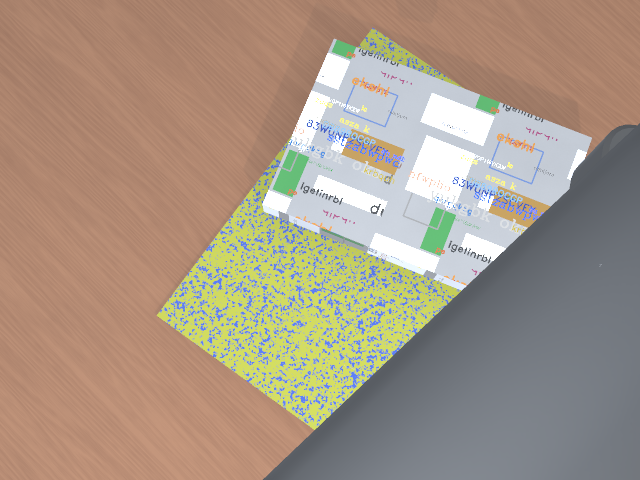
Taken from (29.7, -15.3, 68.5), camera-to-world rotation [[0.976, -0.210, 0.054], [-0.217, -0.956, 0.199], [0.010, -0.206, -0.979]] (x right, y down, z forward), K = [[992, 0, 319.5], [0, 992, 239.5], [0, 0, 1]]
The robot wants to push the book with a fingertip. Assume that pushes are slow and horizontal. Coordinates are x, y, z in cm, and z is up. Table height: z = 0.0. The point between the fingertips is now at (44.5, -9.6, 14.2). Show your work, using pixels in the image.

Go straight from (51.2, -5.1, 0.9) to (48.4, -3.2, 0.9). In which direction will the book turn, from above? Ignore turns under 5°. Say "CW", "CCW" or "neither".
Center of mass: (426, 174)
Path: (578, 235) to (534, 217)
The line of the push goes through the center of mass.
That leaves almost no lever to turn it.
Answer: neither
